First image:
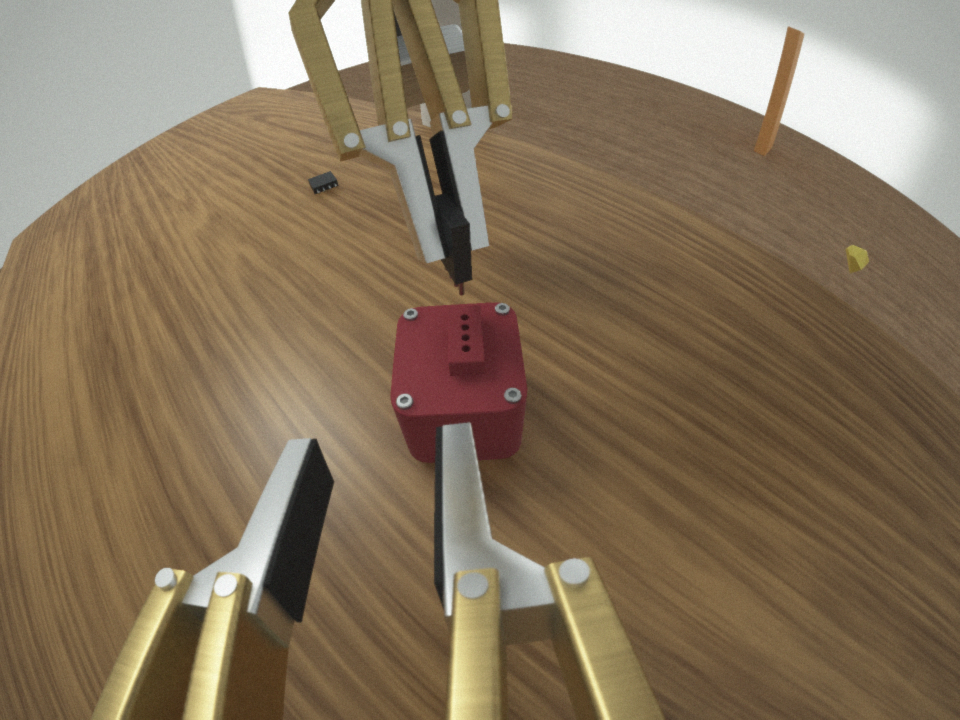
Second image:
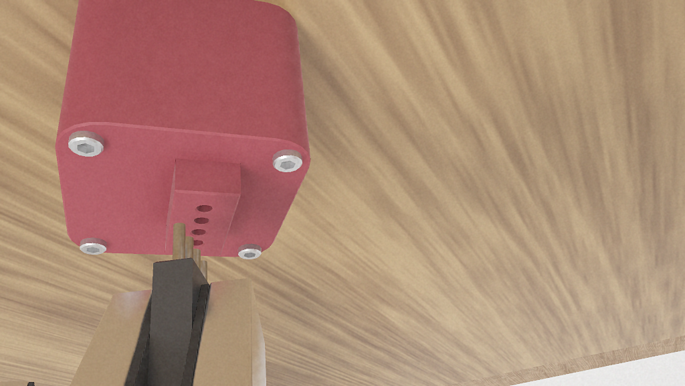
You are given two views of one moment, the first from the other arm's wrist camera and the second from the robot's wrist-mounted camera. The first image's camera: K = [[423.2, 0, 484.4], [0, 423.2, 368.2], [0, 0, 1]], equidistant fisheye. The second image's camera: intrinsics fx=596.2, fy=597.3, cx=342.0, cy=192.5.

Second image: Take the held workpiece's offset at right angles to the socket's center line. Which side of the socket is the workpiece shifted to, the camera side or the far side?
The camera side, 15.3 mm.
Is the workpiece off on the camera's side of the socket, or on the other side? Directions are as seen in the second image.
the camera's side
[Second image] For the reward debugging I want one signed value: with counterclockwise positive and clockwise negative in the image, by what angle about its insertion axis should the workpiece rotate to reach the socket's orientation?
-20°
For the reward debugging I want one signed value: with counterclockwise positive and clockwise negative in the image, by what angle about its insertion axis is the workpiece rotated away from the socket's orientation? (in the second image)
20°
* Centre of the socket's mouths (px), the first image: [465, 332]
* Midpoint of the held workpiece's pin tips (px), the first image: [454, 280]
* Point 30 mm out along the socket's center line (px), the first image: [460, 267]
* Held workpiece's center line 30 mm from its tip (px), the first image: [448, 210]
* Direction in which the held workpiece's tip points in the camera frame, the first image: [0.01, 0.61, 0.80]
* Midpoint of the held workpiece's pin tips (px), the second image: [191, 245]
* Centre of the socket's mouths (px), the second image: [200, 227]
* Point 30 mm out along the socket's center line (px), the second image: [198, 373]
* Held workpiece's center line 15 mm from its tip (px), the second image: [190, 327]
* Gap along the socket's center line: 11.6 mm
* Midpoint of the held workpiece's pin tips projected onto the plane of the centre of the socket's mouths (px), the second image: [192, 188]
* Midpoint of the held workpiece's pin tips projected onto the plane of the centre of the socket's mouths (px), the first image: [456, 303]
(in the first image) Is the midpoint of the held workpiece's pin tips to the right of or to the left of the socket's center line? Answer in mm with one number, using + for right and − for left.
-2.4
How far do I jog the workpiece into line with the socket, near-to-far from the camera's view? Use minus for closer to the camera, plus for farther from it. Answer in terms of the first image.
-15.2 mm
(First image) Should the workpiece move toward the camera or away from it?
toward
